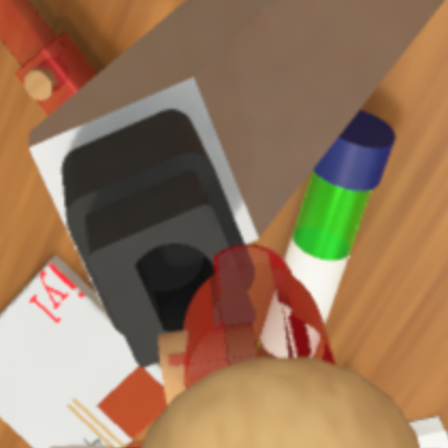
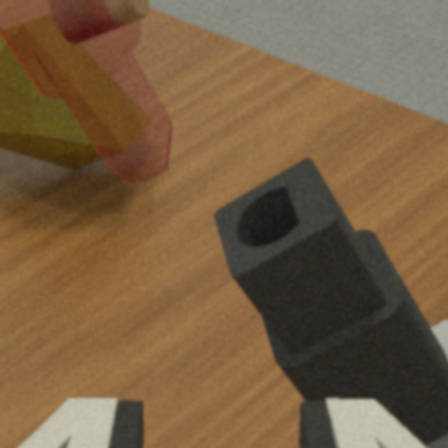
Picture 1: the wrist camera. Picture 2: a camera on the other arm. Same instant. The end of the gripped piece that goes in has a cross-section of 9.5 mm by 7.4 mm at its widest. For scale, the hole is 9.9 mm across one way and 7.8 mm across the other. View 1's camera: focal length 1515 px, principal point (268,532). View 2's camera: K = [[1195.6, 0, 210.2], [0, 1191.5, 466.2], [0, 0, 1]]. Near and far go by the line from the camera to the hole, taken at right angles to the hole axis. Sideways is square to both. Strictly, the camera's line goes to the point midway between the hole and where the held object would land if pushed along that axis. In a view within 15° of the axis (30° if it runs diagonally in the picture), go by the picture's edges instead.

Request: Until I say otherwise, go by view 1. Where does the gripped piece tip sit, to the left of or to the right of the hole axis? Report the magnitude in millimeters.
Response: Right, 6.9 mm
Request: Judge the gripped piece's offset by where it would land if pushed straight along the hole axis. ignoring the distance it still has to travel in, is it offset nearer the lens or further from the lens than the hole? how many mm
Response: nearer the lens, 3.2 mm
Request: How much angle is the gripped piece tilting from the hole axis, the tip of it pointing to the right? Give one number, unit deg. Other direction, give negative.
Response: 5
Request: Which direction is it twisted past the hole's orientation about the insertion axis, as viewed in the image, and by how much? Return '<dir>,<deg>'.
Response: clockwise,15
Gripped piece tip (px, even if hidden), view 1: (246,288)
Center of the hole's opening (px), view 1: (174,288)
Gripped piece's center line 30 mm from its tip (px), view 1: (265,406)
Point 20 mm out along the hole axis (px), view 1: (192,351)
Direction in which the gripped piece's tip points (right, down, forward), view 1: [-0.06, -0.45, 0.89]
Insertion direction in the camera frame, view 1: [-0.14, -0.45, 0.88]
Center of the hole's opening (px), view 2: (272,216)
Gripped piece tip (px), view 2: (151,155)
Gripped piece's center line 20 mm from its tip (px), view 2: (60,8)
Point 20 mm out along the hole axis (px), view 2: (189,92)
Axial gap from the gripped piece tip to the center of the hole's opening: 17.4 mm
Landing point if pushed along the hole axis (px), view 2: (226,258)
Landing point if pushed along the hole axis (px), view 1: (224,238)
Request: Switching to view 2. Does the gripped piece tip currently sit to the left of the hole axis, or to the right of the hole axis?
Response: Left
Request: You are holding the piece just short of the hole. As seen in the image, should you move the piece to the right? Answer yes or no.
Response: Yes
